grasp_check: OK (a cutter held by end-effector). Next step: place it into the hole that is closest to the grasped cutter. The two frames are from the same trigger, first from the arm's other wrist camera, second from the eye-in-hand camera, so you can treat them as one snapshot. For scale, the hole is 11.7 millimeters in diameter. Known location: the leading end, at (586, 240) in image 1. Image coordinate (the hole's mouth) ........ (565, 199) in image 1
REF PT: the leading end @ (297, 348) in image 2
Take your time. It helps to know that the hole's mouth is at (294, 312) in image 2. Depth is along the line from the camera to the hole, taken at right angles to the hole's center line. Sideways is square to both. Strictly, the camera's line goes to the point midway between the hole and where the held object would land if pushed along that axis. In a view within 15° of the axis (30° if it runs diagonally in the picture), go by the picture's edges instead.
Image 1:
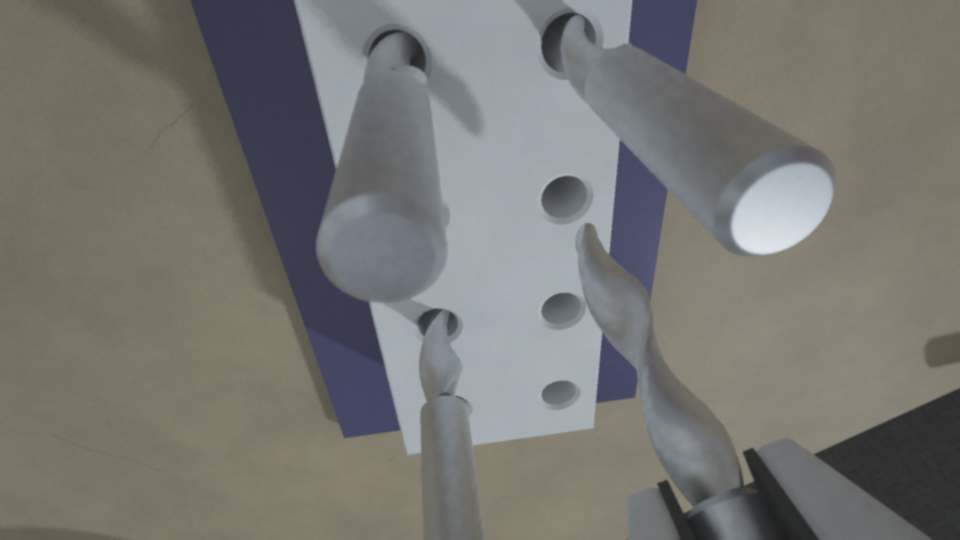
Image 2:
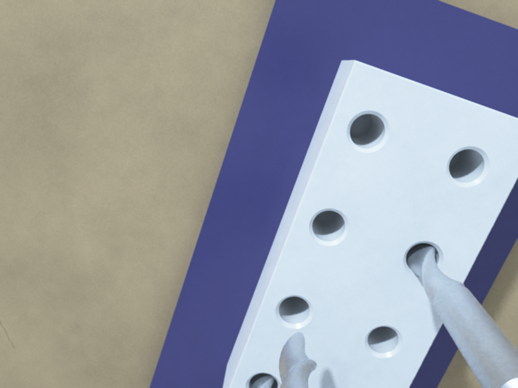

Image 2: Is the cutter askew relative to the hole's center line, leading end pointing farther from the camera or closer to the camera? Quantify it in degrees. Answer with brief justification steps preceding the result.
If it were straight, the cutter would be seen about 34° from end-on
It's seen about 18° from end-on
Its back end leans 34 - 18 = 16° closer to the camera, so its leading end points farther from the camera
So: farther, 16°

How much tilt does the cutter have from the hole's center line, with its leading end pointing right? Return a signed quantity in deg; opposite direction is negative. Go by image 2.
0

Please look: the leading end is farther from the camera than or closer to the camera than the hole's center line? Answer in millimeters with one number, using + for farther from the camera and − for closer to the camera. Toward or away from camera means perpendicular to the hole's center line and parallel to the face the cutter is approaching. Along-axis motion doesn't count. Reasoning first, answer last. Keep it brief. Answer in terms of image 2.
Image 2: leading end at (297, 348), hole at (294, 312)
Image 1: leading end at (586, 240), hole at (565, 199)
Let g be the gap along the axis, d the offset away from image 2's camera, and s the offset to the right in image 2
s ≈ 0.5 mm
In image 2 it looks 11.7 mm out along the axis: 0.5 g + 0.87 d = 11.7
In image 1 it looks 9.7 mm out along the axis: 0.52 g - 0.85 d - 0.07 s = 9.7
Solving: g = 21.0 mm, d = 1.4 mm
So: 1.4
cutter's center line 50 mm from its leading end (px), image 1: (708, 476)
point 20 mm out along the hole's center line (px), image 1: (588, 241)
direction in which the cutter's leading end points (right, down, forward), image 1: [-0.23, -0.74, 0.63]
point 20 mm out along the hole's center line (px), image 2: (295, 343)
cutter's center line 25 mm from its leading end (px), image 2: (298, 377)
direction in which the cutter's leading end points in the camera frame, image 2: [0.07, 0.01, 1.00]
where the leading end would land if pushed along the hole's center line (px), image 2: (295, 315)
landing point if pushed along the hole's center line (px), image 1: (561, 196)

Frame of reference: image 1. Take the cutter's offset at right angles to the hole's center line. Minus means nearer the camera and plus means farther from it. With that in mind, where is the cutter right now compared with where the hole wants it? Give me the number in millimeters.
-1.4 mm

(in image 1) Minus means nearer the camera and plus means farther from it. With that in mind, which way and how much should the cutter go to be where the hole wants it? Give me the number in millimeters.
+1.4 mm
